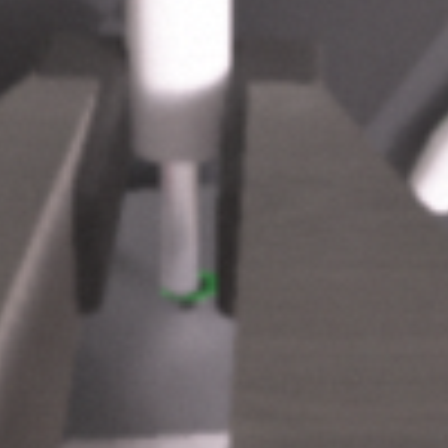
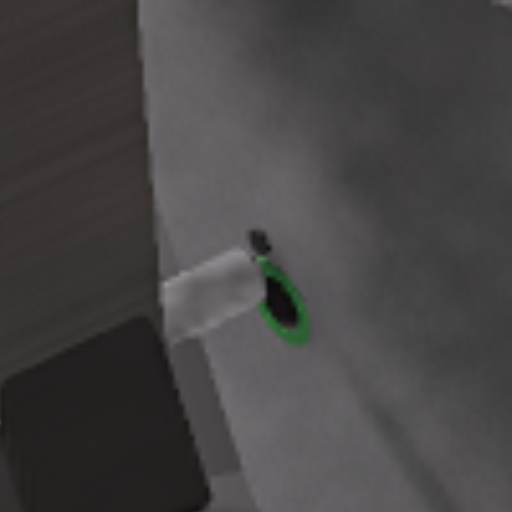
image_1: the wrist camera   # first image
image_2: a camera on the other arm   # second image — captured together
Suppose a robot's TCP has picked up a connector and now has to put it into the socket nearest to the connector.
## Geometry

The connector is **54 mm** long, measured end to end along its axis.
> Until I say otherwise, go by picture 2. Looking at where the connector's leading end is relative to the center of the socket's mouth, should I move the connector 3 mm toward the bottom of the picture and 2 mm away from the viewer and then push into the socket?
No. Tilt the connector's back end 3° toward the bottom of the picture and 6° toward the viewer, pivoting on its tip. Then make that move, and slide it straight in.
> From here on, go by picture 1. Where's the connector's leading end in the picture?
(180, 288)
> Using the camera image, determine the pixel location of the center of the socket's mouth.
(190, 285)
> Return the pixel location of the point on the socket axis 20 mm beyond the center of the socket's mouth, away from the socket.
(168, 126)
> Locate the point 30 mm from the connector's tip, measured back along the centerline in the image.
(178, 37)
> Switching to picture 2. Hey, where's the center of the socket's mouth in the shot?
(279, 303)
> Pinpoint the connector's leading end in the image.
(255, 271)
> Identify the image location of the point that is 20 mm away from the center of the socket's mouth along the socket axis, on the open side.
(63, 428)
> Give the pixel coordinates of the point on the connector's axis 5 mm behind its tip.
(197, 300)
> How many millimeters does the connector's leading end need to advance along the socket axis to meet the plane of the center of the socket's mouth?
2 mm
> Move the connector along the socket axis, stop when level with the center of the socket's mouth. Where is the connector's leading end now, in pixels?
(273, 261)
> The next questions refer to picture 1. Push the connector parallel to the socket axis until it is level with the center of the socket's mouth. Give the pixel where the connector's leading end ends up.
(182, 301)
